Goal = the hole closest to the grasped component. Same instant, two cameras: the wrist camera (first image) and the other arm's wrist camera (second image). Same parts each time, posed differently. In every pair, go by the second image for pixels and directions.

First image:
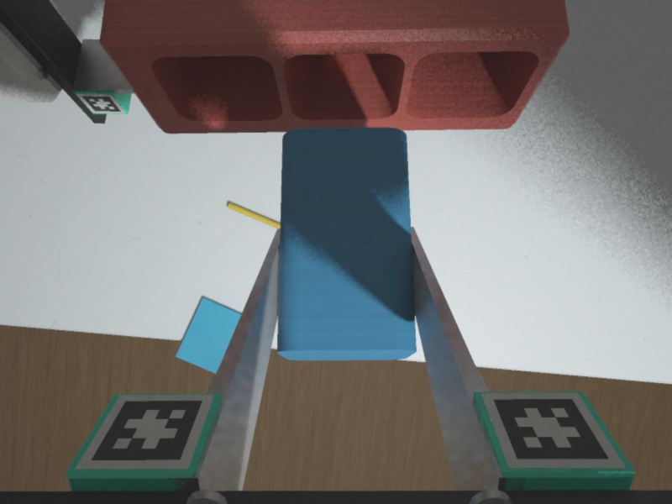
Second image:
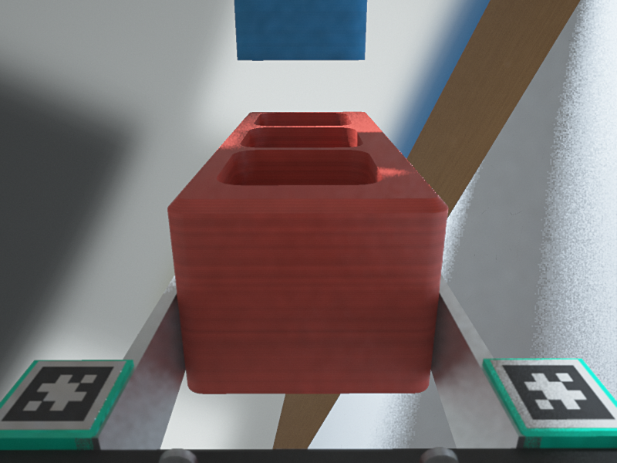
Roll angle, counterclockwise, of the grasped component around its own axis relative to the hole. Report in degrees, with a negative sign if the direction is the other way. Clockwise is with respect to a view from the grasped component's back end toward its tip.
0
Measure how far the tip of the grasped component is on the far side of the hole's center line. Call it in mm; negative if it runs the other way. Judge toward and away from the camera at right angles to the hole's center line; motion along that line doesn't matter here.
0
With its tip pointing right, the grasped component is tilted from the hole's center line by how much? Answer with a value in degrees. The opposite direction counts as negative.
0
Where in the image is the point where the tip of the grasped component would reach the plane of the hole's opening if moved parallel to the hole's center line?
[302, 136]
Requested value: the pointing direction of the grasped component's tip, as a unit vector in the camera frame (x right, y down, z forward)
[0.00, 0.93, 0.36]

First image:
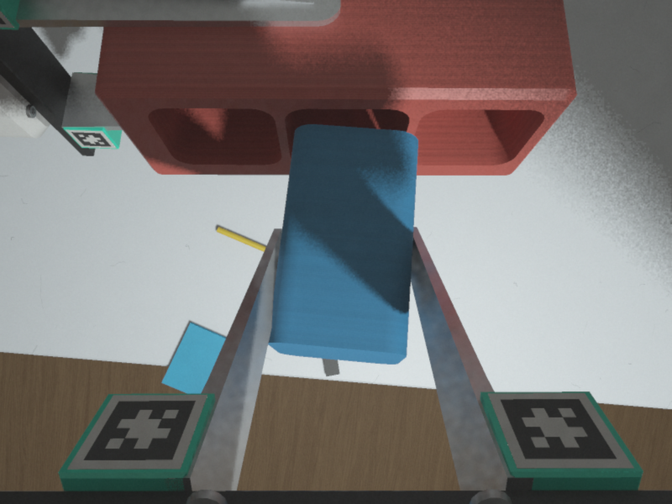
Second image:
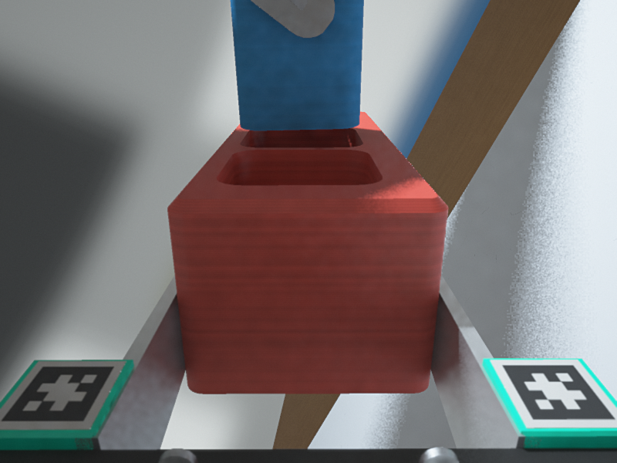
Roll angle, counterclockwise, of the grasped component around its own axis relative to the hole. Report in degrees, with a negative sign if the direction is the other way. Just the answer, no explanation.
2
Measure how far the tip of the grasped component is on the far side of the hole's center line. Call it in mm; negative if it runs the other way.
3
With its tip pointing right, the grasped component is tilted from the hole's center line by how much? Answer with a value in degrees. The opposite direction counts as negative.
1
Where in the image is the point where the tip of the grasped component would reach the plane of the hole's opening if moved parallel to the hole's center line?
[299, 134]
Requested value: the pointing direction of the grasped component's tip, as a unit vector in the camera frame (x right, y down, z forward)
[0.01, 0.89, 0.45]

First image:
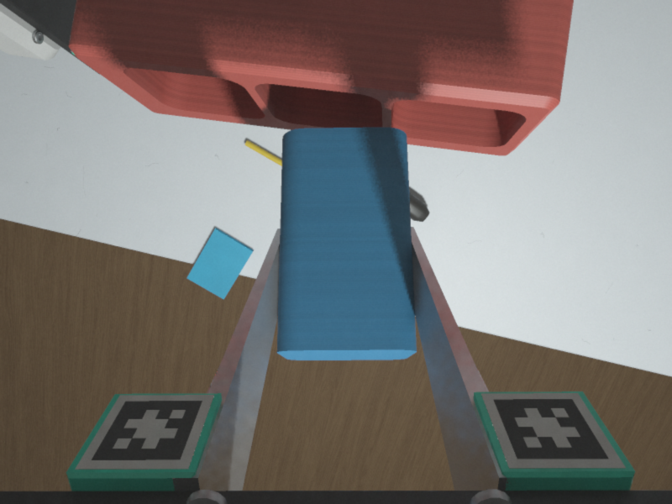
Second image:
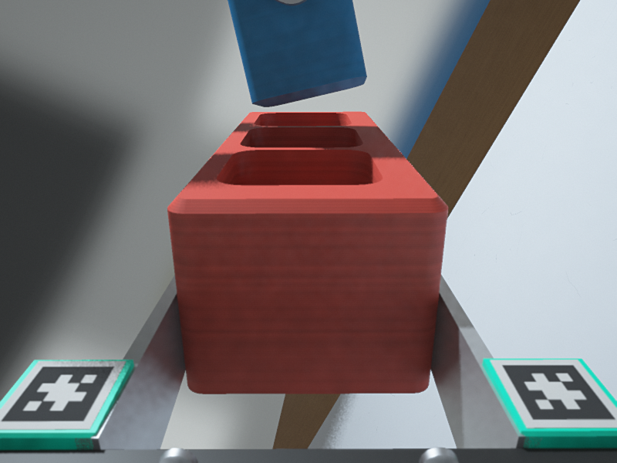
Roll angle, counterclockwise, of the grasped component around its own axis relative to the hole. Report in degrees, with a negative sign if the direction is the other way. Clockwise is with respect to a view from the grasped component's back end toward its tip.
-4
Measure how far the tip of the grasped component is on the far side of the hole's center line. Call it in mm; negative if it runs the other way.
9
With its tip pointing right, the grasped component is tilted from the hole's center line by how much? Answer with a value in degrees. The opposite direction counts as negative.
12
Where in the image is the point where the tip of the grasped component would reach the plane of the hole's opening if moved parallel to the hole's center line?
[311, 131]
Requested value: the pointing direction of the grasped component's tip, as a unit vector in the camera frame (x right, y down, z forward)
[0.22, 0.96, 0.19]

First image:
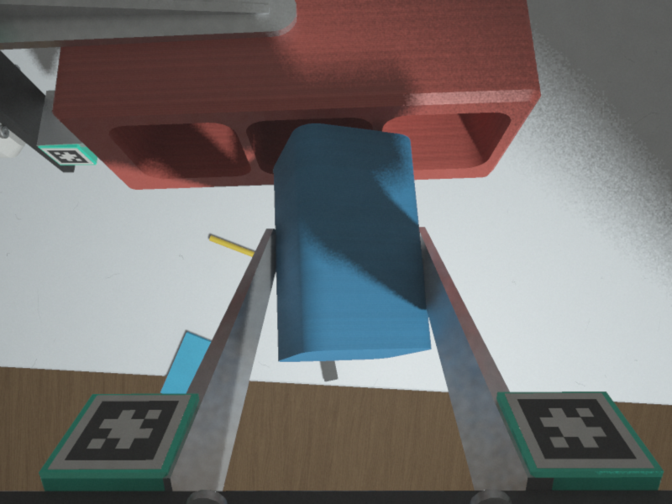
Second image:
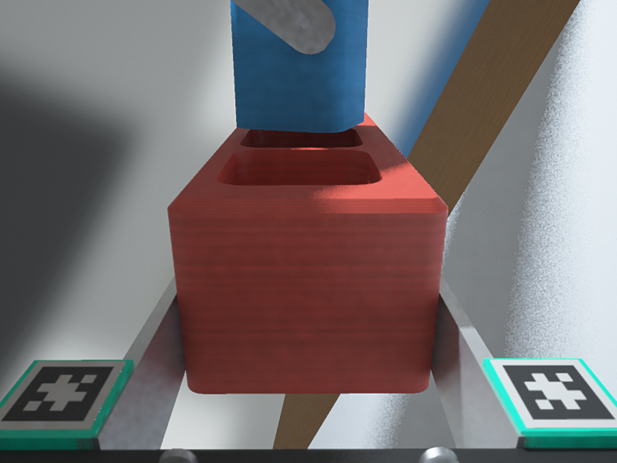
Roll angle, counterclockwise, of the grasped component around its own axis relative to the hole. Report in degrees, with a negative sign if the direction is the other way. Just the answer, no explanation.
-20
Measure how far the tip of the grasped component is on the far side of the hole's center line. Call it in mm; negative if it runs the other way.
9
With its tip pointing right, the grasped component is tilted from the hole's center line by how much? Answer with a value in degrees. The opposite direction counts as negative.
0
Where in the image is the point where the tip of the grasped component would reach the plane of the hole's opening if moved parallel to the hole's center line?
[302, 131]
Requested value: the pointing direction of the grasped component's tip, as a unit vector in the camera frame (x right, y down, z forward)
[0.00, 0.94, 0.34]

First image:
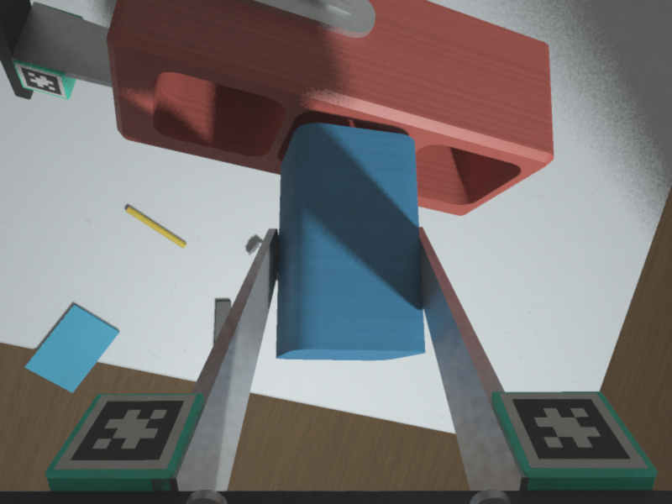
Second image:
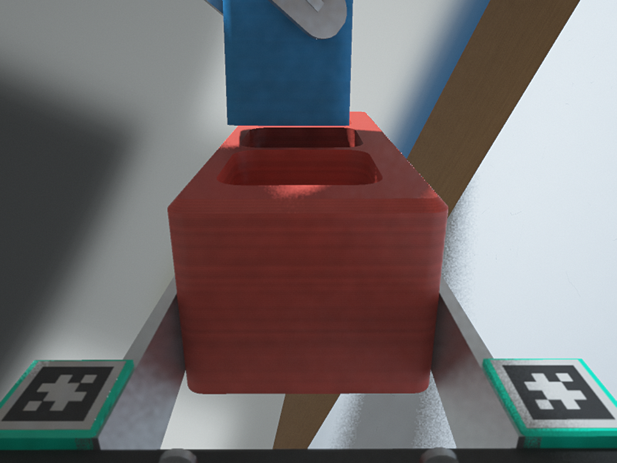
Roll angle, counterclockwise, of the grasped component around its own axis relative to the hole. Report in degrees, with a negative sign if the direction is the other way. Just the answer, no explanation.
3
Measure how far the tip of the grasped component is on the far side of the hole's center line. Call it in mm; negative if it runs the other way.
0
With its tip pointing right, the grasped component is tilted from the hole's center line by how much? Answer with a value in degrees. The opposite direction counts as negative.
-1
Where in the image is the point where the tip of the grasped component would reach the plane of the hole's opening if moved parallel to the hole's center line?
[288, 136]
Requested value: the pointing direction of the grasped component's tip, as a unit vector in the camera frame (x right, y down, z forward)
[-0.01, 0.96, 0.27]
